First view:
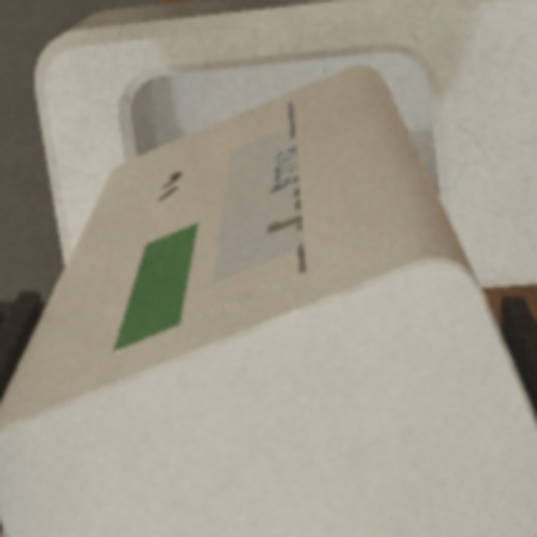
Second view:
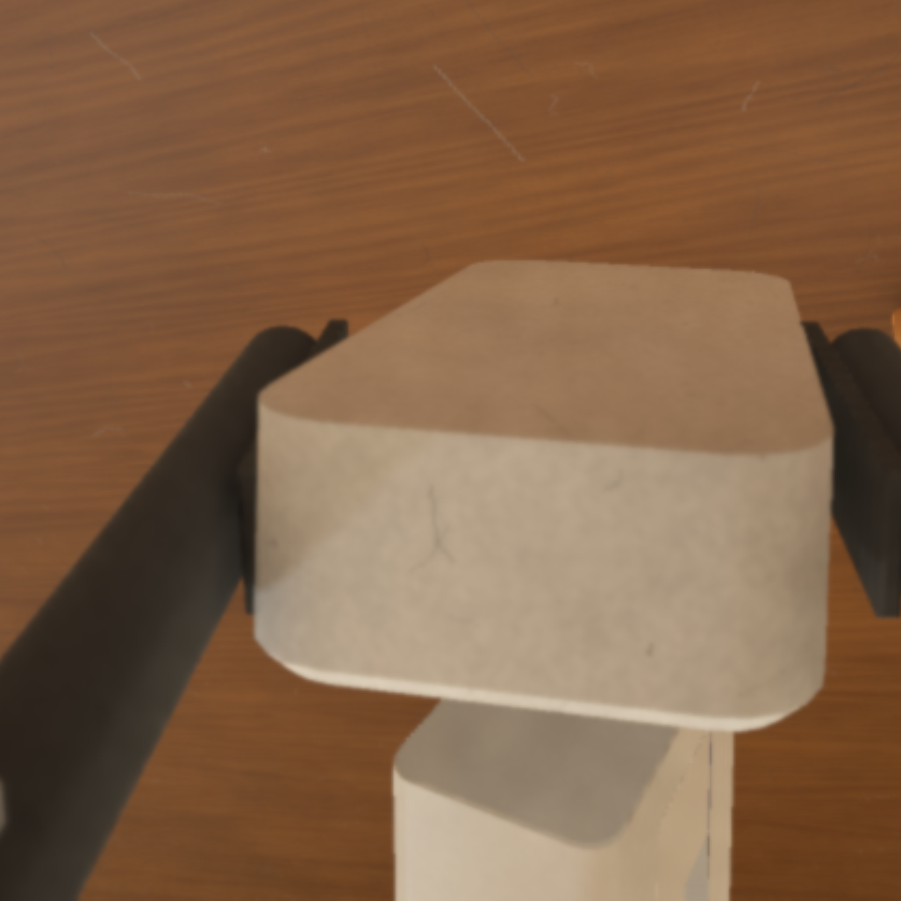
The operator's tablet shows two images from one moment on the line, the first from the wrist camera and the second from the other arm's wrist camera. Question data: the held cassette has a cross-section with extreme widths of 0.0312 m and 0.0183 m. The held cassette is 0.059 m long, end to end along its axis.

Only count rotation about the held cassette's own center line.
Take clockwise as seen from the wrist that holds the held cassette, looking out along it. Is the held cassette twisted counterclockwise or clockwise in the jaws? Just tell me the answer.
Counterclockwise
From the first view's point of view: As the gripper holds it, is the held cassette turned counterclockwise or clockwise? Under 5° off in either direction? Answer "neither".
Counterclockwise
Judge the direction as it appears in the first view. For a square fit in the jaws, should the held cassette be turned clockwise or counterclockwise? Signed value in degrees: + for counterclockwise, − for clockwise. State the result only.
-24
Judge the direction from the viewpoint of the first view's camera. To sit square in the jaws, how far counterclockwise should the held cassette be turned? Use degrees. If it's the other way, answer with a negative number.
-24
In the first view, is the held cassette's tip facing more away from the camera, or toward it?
Away
